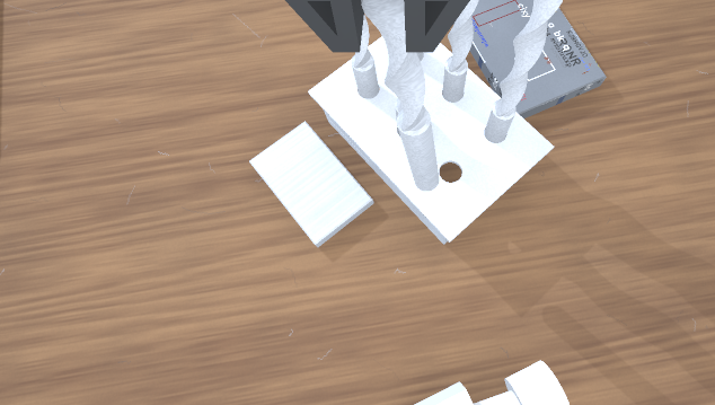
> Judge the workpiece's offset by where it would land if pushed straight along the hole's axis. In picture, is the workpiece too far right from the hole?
No

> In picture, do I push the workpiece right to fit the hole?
Yes

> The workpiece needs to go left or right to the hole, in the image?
Right

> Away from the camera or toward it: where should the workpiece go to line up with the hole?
Away from it

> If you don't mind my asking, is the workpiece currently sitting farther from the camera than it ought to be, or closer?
closer

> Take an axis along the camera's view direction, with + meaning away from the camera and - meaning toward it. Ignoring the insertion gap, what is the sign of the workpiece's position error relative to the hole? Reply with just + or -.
-

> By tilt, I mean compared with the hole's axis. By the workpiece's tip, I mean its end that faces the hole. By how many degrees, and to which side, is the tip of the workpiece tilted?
5° to the right

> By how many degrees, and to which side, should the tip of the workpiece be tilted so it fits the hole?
5° to the left

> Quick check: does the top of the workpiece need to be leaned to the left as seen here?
No.
